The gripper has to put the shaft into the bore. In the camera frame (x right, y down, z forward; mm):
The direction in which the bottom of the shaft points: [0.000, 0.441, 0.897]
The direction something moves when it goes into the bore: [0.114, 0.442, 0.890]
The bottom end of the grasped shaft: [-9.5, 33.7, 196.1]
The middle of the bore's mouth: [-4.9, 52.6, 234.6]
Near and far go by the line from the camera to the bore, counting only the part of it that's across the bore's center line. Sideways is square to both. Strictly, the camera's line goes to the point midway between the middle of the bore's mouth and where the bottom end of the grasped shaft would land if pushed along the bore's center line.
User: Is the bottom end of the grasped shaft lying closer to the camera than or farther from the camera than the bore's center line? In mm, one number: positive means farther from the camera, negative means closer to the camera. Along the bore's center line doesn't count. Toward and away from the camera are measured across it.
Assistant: -0.3
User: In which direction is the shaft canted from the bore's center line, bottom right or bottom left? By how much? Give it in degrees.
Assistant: 6° left
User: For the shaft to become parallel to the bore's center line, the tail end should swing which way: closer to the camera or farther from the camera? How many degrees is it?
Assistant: 3° farther
